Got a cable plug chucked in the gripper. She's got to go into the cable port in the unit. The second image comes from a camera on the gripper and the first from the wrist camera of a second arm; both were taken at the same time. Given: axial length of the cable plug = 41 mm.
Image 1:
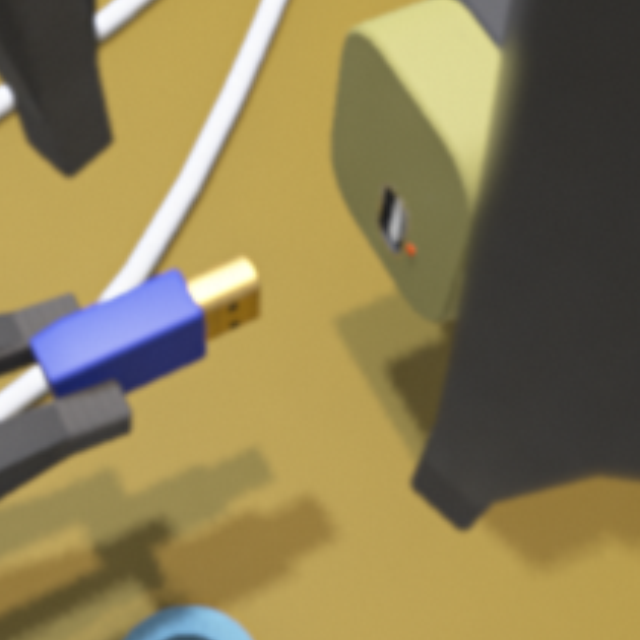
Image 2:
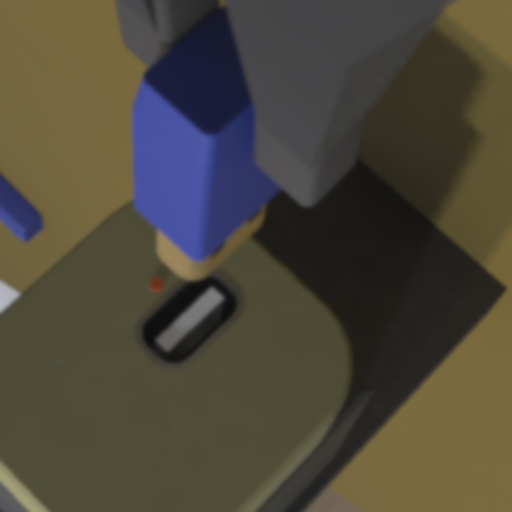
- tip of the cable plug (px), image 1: [251, 286]
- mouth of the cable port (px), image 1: [392, 221]
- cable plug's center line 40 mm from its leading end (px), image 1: [49, 378]
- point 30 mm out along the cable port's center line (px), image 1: [248, 281]
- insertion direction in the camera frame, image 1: [0.89, -0.39, 0.23]
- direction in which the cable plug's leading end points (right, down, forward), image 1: [0.88, -0.42, 0.22]
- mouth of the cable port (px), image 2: [190, 317]
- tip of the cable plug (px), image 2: [211, 230]
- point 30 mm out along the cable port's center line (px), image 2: [197, 241]
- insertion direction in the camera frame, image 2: [-0.07, 0.42, 0.91]
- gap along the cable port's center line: 29.4 mm
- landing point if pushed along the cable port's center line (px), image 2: [202, 306]
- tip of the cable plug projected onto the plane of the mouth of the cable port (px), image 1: [390, 229]
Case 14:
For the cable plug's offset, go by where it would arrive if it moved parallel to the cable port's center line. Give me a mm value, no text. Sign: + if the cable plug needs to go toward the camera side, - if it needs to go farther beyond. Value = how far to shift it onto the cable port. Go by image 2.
1.9
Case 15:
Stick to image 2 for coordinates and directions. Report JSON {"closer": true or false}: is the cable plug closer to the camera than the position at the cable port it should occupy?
{"closer": false}
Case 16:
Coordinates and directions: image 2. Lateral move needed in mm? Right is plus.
-1.6 mm
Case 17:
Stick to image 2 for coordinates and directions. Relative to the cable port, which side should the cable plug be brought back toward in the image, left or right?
Left
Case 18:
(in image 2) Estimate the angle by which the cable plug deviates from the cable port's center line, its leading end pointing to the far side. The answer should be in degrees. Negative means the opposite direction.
-2.1
